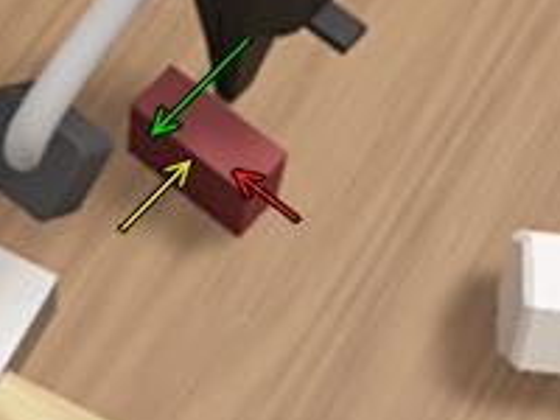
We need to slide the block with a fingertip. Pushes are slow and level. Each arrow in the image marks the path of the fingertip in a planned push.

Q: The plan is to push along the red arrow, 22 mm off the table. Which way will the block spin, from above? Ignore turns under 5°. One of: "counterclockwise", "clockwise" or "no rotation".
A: no rotation
